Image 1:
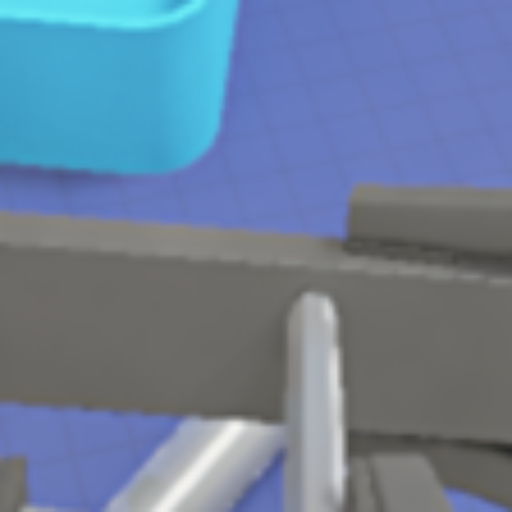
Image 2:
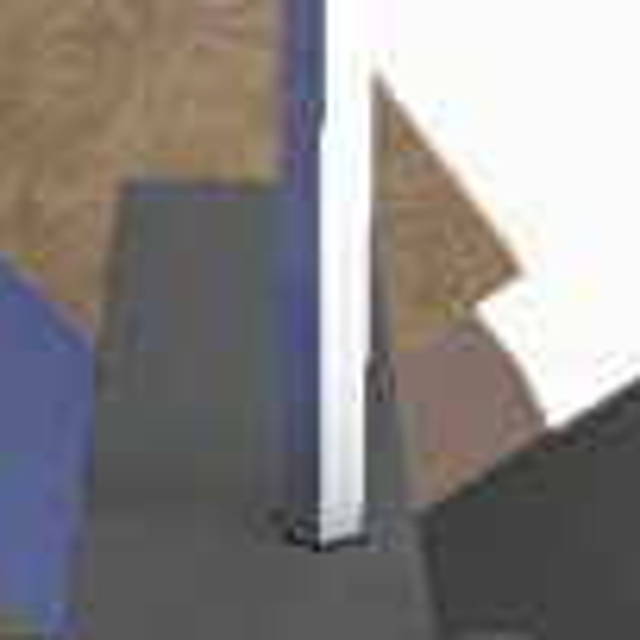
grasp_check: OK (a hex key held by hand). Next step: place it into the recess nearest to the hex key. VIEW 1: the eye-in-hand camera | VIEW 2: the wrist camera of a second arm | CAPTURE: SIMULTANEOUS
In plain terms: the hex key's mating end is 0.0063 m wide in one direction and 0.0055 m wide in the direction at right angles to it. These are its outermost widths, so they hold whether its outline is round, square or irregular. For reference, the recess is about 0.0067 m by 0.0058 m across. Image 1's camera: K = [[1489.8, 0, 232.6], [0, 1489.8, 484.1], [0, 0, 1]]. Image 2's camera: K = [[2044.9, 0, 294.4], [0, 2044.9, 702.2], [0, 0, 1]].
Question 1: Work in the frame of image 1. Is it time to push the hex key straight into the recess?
No. Twist the hex key 3.3° counterclockwise, as seen from its back end. Then guide it straight in.
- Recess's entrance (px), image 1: (312, 311)
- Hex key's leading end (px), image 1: (312, 312)
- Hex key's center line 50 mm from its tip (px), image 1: (314, 459)
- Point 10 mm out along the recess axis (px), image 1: (313, 335)
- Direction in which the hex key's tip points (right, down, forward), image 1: [0.04, -0.42, 0.91]
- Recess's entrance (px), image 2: (322, 526)
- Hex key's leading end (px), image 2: (322, 524)
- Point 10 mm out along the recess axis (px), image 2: (324, 397)
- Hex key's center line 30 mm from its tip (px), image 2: (325, 98)
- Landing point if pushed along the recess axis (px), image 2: (322, 526)
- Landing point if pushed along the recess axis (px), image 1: (312, 311)
